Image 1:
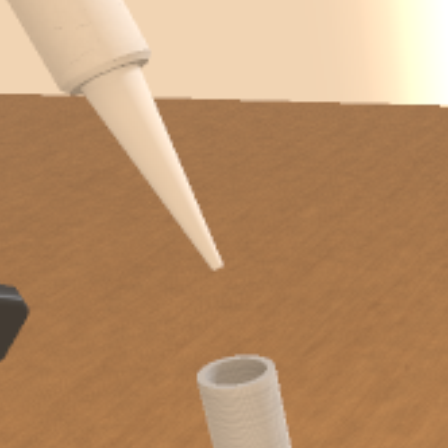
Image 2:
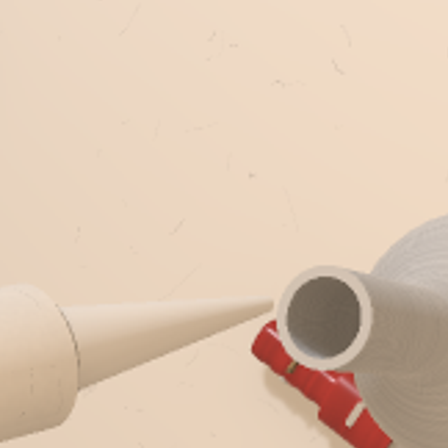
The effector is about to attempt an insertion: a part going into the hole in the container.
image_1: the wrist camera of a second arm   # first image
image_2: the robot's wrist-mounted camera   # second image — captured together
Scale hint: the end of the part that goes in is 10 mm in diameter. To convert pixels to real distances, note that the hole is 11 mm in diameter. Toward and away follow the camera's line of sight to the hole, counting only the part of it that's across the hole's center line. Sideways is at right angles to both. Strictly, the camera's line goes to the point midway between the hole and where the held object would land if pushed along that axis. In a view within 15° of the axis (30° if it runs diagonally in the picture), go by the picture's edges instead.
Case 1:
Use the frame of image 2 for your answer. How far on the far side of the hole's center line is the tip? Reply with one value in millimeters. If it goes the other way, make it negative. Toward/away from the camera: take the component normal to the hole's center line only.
-2
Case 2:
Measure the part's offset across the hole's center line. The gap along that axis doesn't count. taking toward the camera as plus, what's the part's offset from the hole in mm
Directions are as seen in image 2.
+2 mm
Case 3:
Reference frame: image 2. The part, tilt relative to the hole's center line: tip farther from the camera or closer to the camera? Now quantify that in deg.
Closer, 19°
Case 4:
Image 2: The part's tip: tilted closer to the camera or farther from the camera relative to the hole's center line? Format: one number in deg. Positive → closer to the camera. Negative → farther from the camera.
19
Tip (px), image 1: [218, 268]
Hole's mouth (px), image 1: [236, 371]
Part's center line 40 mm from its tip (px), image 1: [86, 37]
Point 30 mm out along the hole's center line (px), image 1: [200, 211]
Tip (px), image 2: [268, 303]
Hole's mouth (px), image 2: [323, 317]
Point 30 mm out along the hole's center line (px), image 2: [219, 301]
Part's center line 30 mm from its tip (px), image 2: [68, 349]
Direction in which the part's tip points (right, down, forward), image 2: [0.74, -0.27, 0.62]
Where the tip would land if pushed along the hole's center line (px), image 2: [334, 314]
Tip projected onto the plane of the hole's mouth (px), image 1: [241, 374]
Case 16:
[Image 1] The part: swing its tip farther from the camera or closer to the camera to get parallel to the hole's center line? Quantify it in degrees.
Farther, 17°
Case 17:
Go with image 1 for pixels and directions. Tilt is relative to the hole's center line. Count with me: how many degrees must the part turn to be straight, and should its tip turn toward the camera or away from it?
17 degrees, away from the camera.
